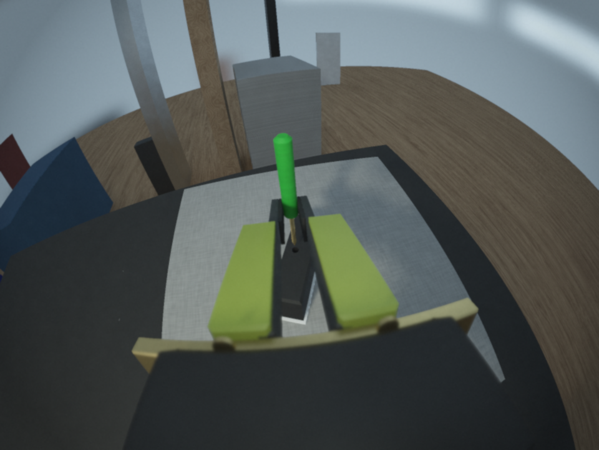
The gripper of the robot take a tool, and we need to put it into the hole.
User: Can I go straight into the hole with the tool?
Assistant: Yes. It's lined up and straight, so push it straight in.
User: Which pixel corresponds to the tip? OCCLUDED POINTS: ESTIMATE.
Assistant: (294, 245)
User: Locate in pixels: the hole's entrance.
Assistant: (295, 249)
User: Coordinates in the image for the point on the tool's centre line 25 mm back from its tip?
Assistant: (292, 223)
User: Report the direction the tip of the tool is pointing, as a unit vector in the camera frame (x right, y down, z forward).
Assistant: [0.05, 0.65, 0.76]
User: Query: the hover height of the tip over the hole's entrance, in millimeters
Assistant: 7.0
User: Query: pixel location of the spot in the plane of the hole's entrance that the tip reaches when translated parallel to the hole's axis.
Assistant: (295, 250)
